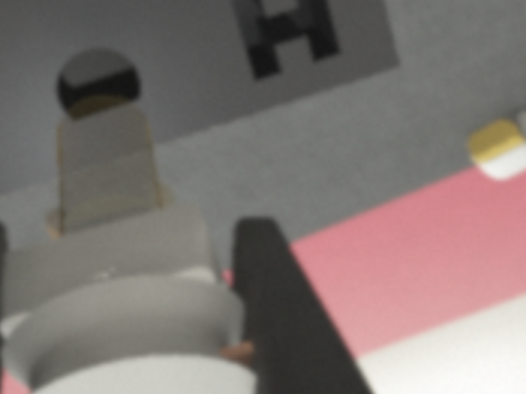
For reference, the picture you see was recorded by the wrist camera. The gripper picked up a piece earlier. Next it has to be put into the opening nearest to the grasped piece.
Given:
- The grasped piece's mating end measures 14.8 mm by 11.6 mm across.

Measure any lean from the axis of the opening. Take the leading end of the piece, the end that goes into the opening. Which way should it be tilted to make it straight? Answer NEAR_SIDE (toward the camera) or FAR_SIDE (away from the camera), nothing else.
FAR_SIDE
